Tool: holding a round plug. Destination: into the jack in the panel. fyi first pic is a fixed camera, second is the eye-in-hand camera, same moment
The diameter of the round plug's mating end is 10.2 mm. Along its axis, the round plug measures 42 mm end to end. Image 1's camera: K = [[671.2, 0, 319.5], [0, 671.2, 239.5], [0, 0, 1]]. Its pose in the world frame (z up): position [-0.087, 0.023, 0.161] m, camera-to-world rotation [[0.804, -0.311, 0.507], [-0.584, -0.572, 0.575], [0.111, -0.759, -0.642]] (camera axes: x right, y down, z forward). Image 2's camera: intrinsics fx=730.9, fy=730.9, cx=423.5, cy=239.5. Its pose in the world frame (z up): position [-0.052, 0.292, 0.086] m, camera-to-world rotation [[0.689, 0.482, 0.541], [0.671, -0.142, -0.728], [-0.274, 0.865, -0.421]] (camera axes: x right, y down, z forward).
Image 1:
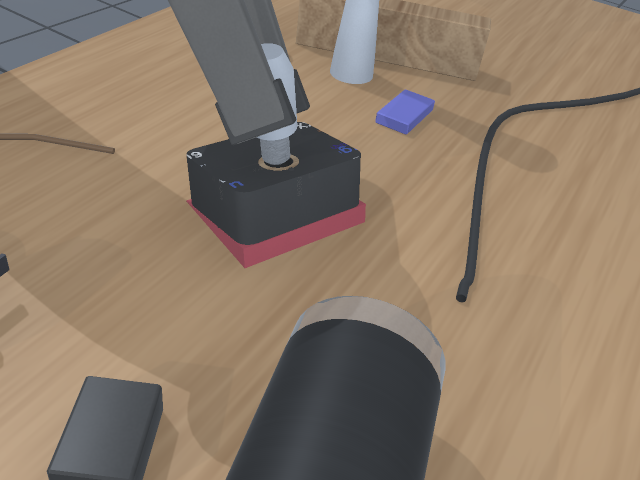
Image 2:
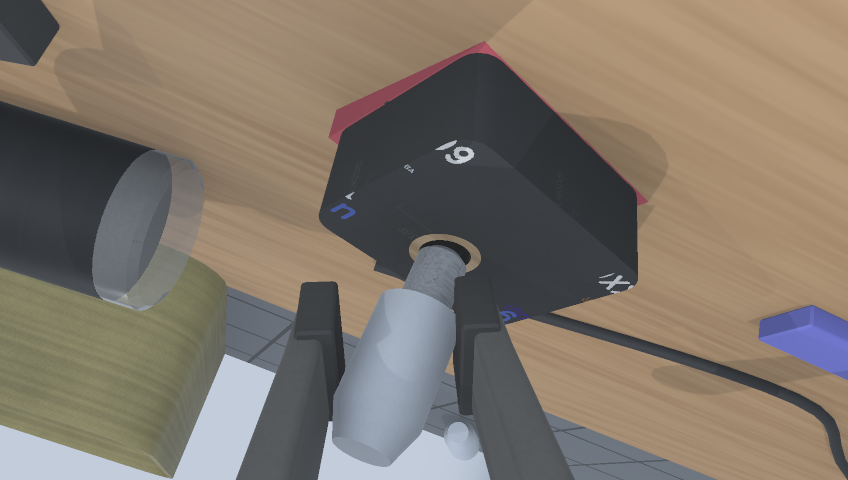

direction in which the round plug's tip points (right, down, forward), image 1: [0.03, 0.72, 0.69]
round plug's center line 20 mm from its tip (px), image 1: (271, 111)
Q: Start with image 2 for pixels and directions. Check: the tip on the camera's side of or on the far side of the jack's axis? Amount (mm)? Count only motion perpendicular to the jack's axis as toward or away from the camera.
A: 0.8 mm to the camera's side
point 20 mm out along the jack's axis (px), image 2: (430, 344)
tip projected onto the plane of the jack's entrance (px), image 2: (445, 252)
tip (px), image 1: (276, 159)
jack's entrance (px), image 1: (278, 161)
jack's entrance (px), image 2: (444, 254)
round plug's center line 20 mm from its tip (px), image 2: (408, 341)
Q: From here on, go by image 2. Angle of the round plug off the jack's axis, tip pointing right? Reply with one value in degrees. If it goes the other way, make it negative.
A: 12.1
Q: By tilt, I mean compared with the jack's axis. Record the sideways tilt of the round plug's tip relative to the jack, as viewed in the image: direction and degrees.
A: Right, 12.1°
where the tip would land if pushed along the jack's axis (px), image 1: (276, 161)
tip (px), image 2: (444, 256)
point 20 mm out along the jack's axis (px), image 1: (277, 108)
